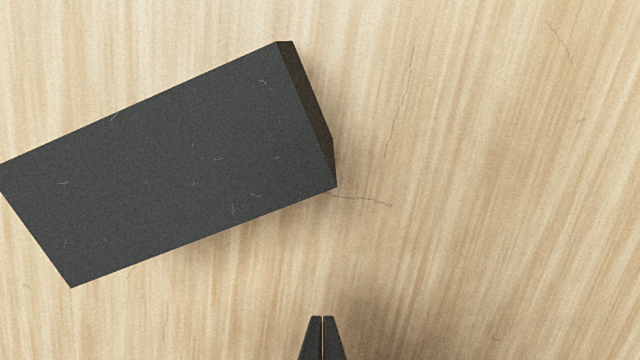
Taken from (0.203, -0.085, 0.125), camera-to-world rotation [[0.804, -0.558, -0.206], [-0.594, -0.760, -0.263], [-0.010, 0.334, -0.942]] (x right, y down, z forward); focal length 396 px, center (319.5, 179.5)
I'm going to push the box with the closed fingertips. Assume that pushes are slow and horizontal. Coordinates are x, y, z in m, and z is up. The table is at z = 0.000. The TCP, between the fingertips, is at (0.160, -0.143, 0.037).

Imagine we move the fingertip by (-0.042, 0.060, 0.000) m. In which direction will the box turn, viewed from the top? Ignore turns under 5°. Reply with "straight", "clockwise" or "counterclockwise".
clockwise

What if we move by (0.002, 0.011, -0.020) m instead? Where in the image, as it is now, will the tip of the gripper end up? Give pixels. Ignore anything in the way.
(307, 253)

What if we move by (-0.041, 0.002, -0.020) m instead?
(222, 338)

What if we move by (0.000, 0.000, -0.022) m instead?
(322, 277)
